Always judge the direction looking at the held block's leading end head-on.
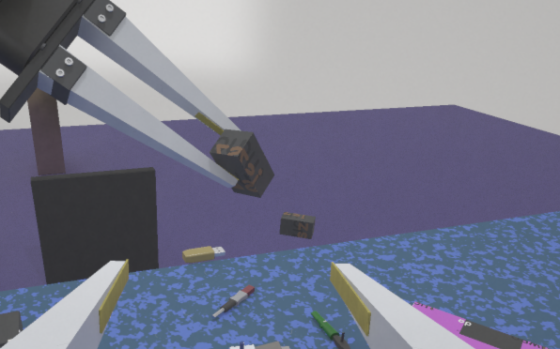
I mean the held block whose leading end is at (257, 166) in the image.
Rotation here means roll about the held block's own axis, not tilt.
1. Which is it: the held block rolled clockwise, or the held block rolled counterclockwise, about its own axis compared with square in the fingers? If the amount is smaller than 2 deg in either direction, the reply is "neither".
Clockwise
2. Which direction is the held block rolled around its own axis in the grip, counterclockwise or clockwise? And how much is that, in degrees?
4 deg clockwise
